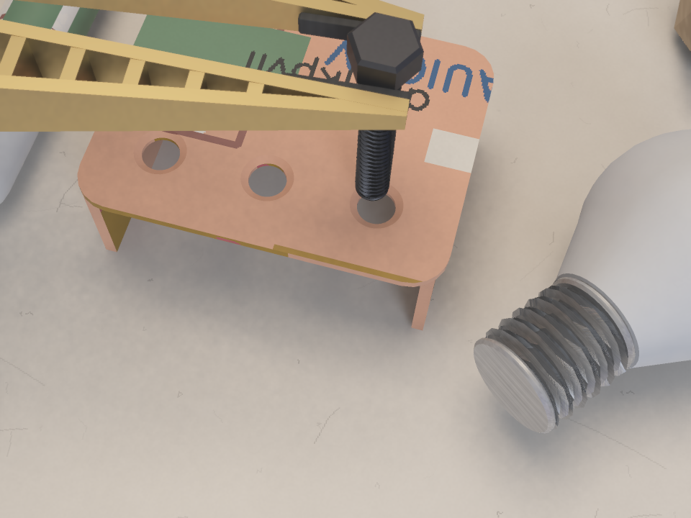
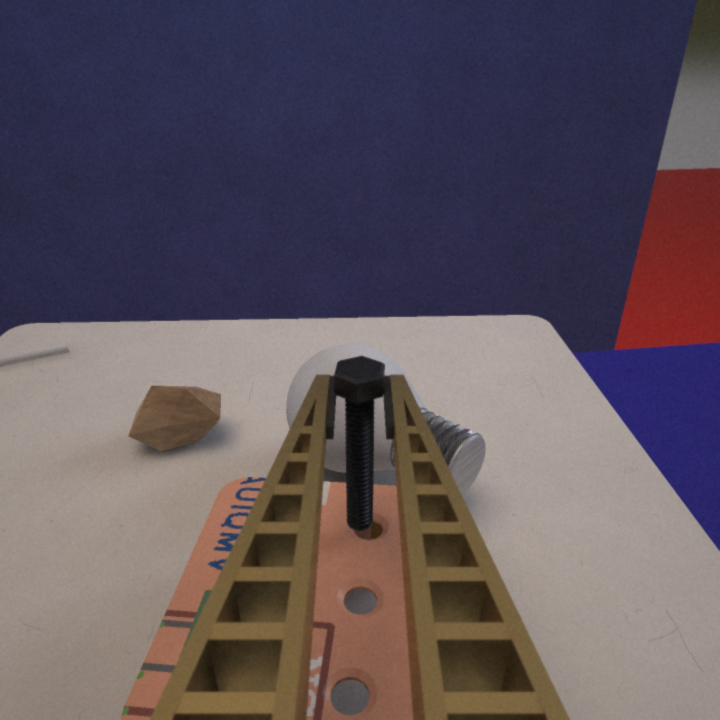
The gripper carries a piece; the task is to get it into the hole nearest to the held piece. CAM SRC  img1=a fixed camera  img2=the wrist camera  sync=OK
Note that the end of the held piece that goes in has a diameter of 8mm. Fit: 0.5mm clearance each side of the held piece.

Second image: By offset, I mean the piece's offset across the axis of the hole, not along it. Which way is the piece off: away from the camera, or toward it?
toward

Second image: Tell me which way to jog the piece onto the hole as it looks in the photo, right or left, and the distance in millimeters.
Right, 2.6 millimeters

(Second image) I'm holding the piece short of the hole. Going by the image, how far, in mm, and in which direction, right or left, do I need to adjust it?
2.6 mm, right

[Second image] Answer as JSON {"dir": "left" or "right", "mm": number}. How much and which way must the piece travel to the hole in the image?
{"dir": "right", "mm": 2.6}
